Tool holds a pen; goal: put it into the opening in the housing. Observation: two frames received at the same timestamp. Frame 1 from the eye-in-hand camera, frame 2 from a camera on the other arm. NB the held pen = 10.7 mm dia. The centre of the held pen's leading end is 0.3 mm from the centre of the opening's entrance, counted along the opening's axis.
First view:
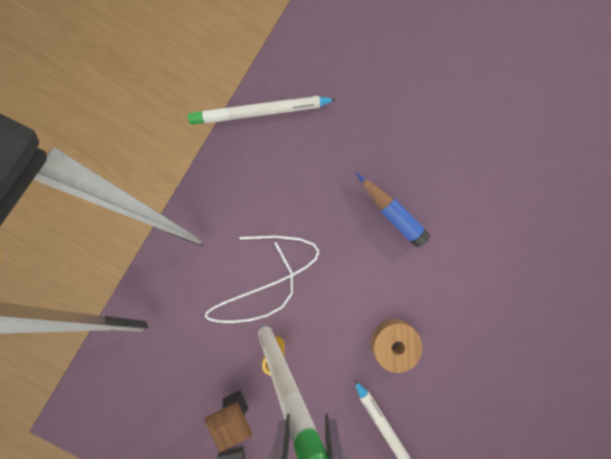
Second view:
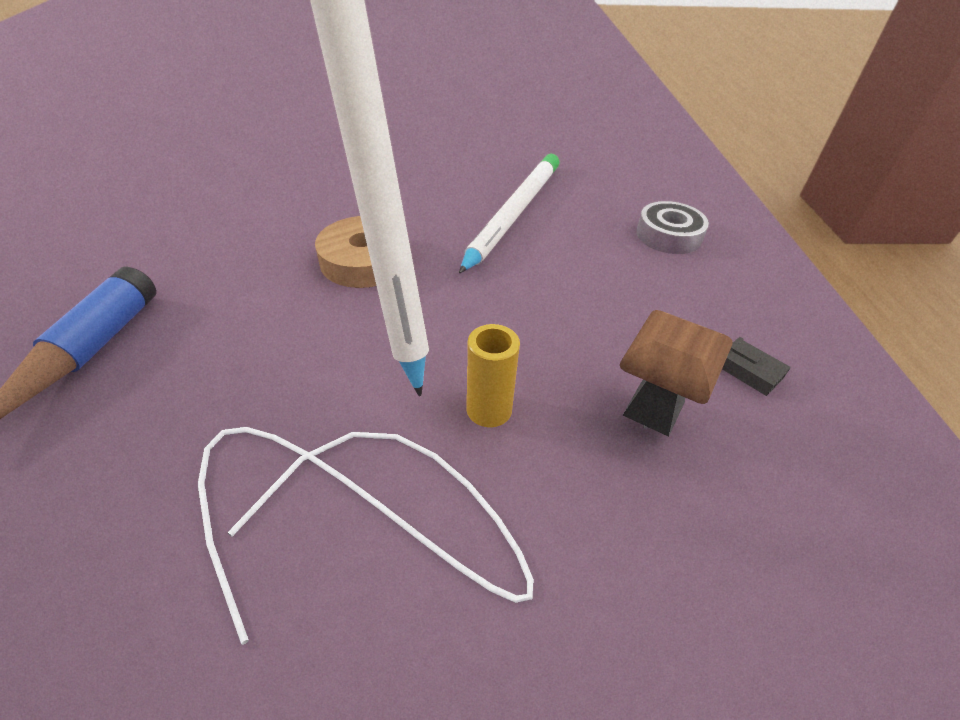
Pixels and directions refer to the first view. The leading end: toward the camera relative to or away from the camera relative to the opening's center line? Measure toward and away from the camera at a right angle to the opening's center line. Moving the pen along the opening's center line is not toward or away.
Toward
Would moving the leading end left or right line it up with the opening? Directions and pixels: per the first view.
Right
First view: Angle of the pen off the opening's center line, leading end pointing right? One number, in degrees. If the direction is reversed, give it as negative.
-14
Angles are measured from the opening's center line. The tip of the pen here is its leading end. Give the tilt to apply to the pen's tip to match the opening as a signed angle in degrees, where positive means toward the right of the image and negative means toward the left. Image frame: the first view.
+14°
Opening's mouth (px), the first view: [272, 365]
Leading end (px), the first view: [262, 325]
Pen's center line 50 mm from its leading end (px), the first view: [272, 353]
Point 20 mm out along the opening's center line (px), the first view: [270, 378]
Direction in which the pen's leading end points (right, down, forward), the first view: [-0.30, 0.00, 0.96]
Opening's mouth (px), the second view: [493, 340]
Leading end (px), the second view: [419, 395]
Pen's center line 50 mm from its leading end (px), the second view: [387, 242]
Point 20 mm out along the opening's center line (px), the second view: [496, 295]
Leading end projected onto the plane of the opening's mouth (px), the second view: [419, 395]
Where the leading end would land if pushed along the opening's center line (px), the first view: [262, 325]
